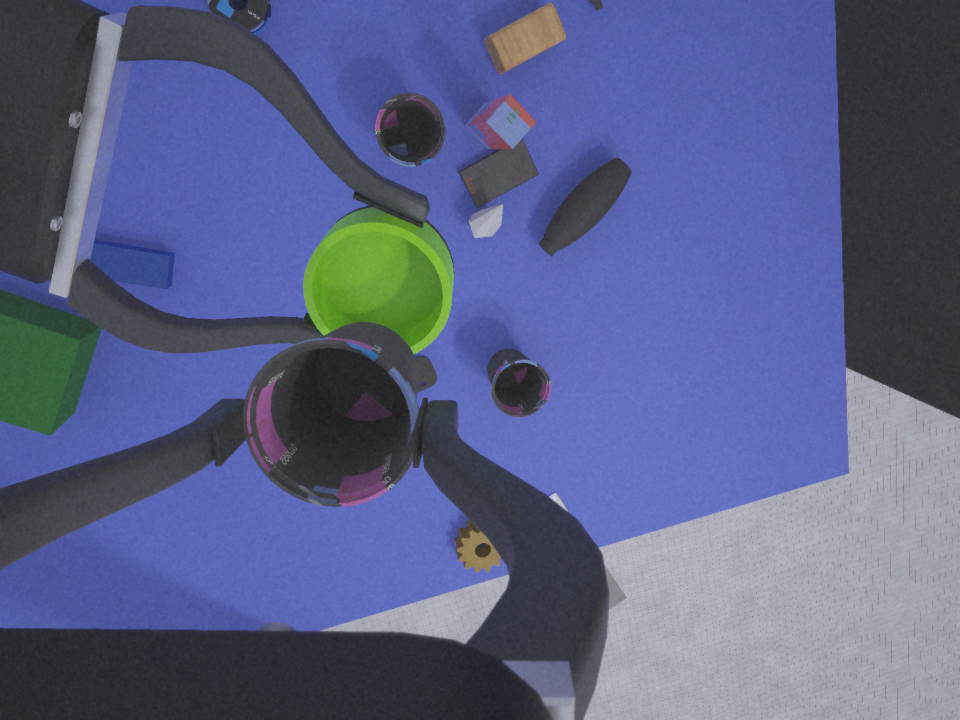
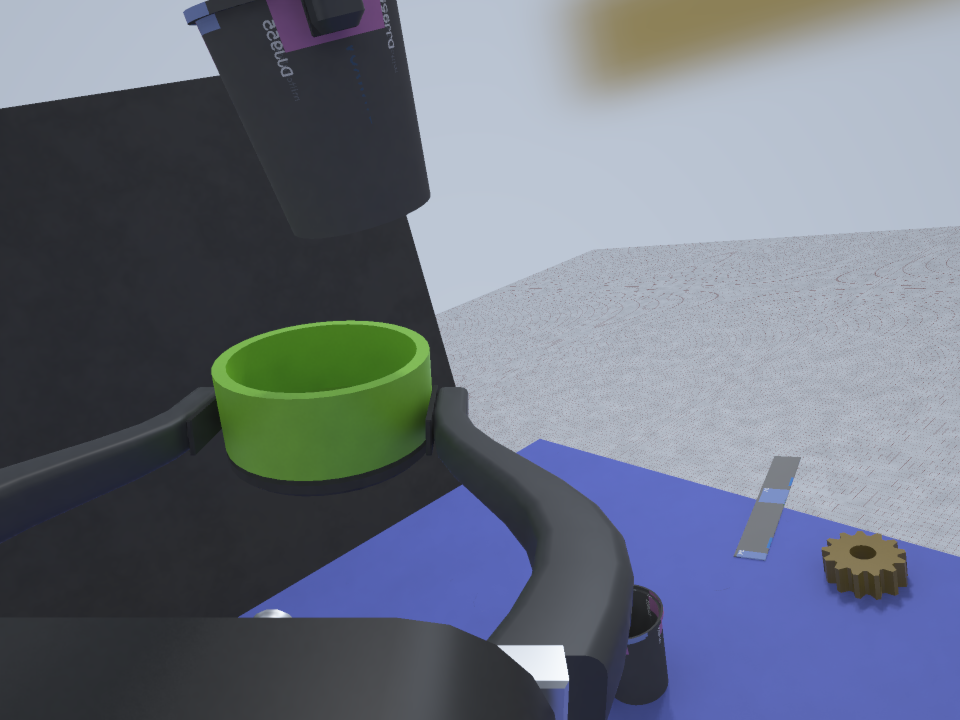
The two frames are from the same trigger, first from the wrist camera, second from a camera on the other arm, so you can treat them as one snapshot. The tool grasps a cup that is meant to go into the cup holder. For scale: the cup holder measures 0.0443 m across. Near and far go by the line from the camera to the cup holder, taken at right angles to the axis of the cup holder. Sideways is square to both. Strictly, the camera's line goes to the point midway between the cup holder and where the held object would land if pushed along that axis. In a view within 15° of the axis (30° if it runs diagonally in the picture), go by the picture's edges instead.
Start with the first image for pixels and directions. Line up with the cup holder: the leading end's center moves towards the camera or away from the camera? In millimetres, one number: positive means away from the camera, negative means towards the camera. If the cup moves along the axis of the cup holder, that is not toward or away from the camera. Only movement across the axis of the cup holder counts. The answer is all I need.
-12
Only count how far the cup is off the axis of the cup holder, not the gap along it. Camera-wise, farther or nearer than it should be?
Farther
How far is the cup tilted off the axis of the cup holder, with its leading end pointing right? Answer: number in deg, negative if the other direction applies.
5
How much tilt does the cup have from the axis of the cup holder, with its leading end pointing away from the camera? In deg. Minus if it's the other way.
12
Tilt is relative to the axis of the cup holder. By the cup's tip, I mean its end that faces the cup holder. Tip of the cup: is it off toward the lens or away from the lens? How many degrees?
Away from the lens, 12°
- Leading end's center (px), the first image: (365, 373)
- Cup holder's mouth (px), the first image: (377, 295)
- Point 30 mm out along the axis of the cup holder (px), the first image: (363, 333)
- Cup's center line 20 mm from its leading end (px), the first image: (352, 393)
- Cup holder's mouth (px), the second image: (323, 354)
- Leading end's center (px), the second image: (362, 212)
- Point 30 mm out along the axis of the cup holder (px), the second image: (308, 227)
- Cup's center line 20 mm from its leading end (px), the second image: (334, 122)
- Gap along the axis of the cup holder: 32 mm
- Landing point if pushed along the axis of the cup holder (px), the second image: (374, 345)
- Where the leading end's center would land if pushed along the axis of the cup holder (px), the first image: (380, 328)
